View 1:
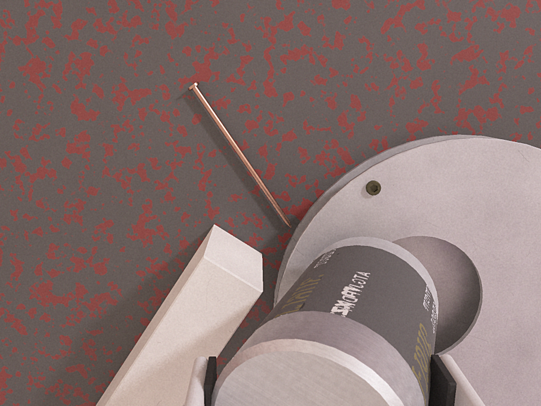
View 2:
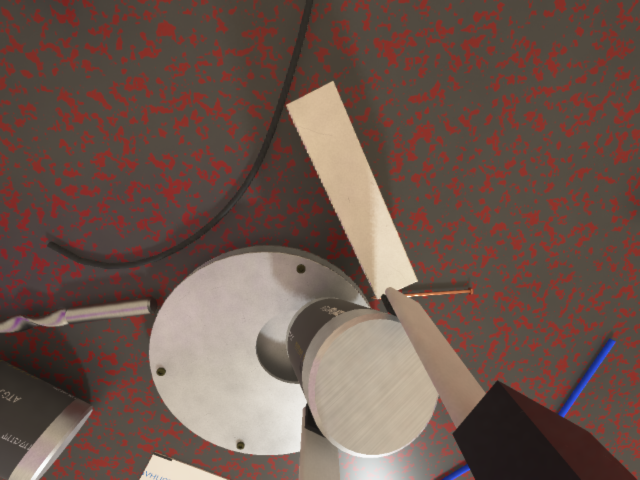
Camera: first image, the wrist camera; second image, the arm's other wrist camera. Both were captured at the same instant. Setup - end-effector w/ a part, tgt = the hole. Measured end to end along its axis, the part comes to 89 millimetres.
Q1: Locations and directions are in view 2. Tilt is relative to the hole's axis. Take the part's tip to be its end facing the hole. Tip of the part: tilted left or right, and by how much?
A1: Left by 10.0°
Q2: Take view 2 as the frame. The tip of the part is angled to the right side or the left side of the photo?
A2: It is angled to the left side.
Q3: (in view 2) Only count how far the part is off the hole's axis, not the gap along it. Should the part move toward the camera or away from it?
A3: away
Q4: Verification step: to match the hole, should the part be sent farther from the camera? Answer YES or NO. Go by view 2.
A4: YES
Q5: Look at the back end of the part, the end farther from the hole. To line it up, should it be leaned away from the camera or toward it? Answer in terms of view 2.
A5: Away
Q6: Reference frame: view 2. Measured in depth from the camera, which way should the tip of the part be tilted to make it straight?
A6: Toward the camera
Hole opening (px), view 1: (415, 300)
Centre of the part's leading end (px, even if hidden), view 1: (368, 299)
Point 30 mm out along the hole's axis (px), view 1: (439, 332)
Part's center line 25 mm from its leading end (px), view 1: (356, 326)
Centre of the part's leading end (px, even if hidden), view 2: (326, 338)
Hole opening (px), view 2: (297, 348)
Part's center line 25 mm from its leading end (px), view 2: (336, 347)
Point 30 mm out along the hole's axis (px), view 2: (296, 375)
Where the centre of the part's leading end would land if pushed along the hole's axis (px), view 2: (325, 326)
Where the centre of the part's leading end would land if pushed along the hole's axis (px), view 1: (360, 284)
